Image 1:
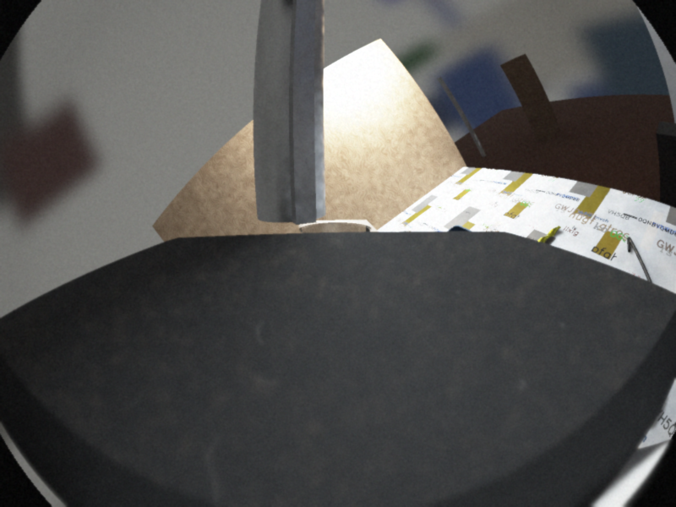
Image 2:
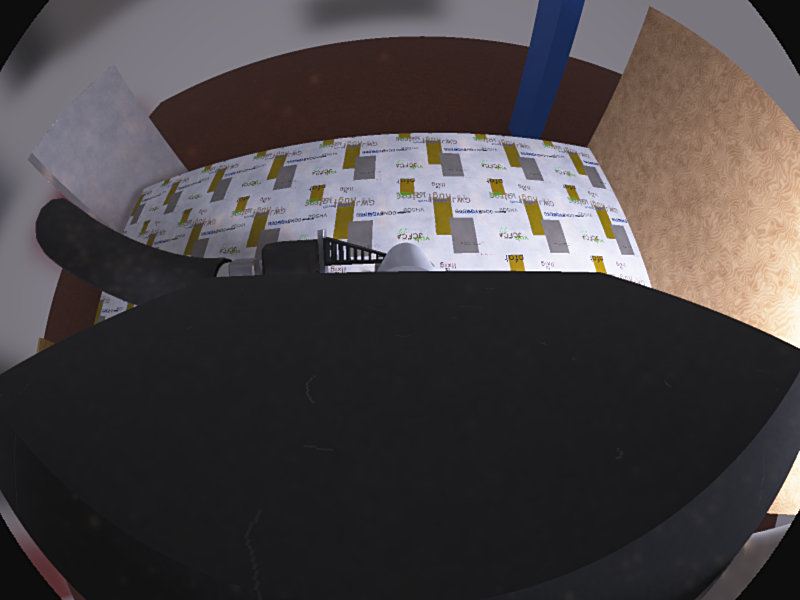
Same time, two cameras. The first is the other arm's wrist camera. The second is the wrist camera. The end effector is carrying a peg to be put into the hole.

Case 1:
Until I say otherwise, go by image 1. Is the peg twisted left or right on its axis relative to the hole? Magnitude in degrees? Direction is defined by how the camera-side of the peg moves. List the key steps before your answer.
Across its leading end, its midline runs from (258, 219) to (322, 211)
Matched to the hole, that would run from (258, 216) to (325, 214)
So it's rolled about 24° right
Final answer: right, 24°
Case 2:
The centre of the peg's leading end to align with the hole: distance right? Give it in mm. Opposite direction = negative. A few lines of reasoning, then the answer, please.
Leading end at (291, 215), hole at (335, 228)
Gap along the axis ≈ 7.7 mm
Pushed straight in, it lands at (292, 229)
Its miss has a component of 43.4 px left
Scale that way ≈ 1.84 px/mm
Offset = 43.4 / 1.84 = 23.6 mm
Final answer: +23.6
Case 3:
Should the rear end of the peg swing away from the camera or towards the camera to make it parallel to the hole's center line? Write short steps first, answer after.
Leading end at (291, 215)
50 mm back along its center line: (288, 122)
If it were straight, that would be at (289, 123)
The difference has a component of 1.2 px towards the camera
At about 0.48 px/mm, that's 1.2 / 0.48 = 2.5 mm
Its rear end leans asin(2.5 / 50) = 3° that way, so its leading end points away from the camera
Final answer: away
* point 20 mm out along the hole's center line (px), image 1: (334, 191)
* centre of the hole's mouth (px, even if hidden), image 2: (404, 288)
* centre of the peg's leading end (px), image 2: (405, 263)
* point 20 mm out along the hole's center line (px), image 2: (405, 293)
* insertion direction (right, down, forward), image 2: [-0.03, -0.24, 0.97]
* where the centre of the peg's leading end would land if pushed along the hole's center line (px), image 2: (405, 262)
